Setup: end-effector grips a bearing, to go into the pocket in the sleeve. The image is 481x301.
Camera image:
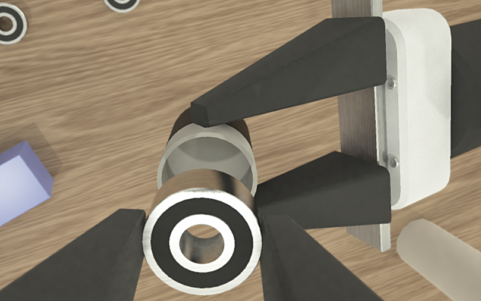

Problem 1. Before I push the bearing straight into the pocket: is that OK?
Yes. It's lined up and straight, so slide it straight in.
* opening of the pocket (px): (207, 180)
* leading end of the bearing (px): (204, 219)
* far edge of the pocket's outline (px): (203, 221)
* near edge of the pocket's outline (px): (210, 136)
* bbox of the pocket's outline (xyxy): [161, 136, 252, 221]
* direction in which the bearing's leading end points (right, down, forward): [0.03, -0.29, 0.96]
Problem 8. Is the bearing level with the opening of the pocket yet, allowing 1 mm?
no
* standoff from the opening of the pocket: 28 mm
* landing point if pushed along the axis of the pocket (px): (207, 180)
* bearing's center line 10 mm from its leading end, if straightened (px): (202, 237)
